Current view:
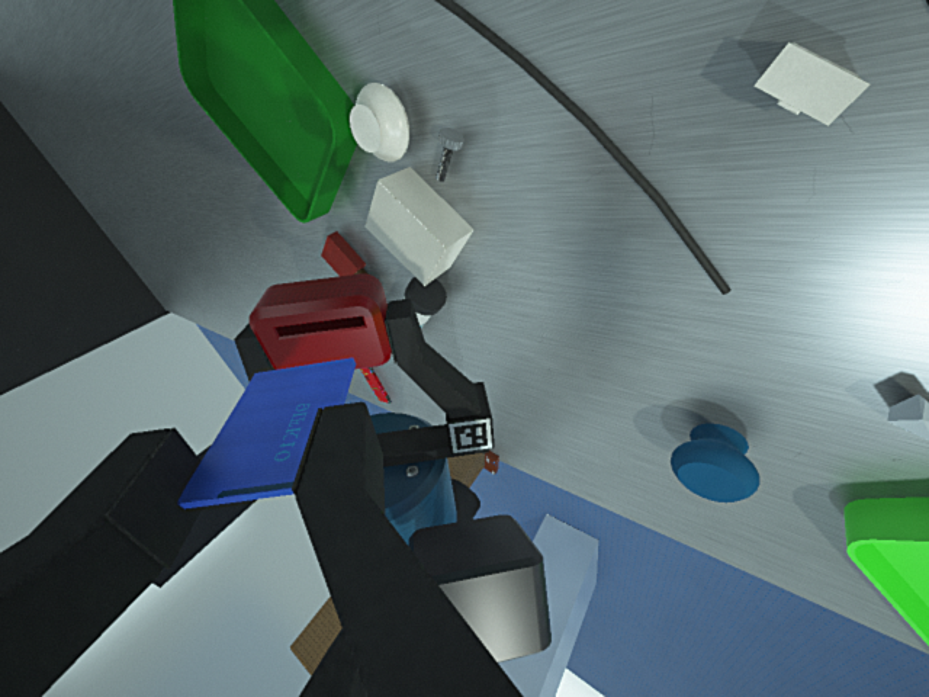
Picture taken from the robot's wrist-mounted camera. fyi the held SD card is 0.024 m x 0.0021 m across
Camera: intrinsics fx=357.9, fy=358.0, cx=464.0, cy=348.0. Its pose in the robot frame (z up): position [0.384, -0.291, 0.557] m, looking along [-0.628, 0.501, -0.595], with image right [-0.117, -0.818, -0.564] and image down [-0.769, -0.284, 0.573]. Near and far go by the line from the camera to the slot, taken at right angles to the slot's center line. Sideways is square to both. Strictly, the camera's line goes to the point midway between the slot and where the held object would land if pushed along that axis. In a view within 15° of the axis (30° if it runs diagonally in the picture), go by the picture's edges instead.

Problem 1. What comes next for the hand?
Swing the held SD card's tail end 3° right and 2° closer to the camera, pivoting on its leading end. Turn it 5° clockwise, as seen from its tail end. Shift the held SD card 5 mm farther from the camera. Then guide it straight in.
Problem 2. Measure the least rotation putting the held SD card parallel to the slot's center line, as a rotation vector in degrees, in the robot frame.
[4, 0, 0]
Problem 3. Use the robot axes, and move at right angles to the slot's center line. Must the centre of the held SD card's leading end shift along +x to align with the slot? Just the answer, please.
no
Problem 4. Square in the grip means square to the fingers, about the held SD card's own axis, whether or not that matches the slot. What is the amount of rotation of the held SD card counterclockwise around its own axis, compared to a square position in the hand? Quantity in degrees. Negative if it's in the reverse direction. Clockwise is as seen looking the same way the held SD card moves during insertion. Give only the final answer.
5
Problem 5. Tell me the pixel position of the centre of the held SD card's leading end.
x=305, y=368
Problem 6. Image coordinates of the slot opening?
x=320, y=327
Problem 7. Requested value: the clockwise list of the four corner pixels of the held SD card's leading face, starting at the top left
x=255, y=372, x=353, y=357, x=356, y=363, x=260, y=379
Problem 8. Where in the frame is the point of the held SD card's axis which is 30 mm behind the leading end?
x=251, y=486
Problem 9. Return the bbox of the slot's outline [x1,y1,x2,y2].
[274, 317, 365, 338]
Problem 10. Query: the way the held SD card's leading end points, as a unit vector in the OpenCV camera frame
[-0.04, -0.63, 0.78]
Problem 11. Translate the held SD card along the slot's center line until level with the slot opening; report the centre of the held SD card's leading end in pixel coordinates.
x=325, y=314
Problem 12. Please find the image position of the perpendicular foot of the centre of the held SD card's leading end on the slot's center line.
x=301, y=383
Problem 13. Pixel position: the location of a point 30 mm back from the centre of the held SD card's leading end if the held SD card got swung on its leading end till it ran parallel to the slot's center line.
x=264, y=484
